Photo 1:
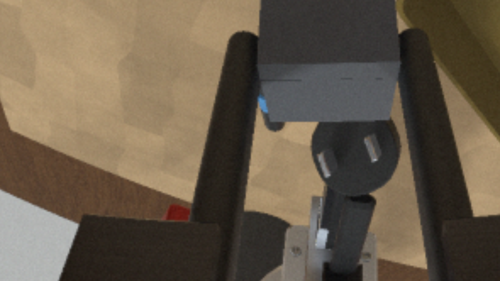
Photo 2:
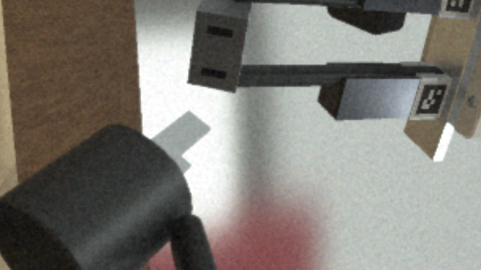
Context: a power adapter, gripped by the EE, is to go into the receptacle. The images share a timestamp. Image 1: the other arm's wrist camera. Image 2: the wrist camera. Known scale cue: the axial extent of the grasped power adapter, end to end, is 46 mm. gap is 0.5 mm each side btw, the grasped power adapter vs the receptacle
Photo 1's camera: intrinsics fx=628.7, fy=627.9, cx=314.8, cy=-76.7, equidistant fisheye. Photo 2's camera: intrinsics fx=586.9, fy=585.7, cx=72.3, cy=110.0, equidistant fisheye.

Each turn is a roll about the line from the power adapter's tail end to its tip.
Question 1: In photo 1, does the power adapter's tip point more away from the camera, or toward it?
Toward
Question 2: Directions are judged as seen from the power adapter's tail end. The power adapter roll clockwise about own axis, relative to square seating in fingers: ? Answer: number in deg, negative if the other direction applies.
15
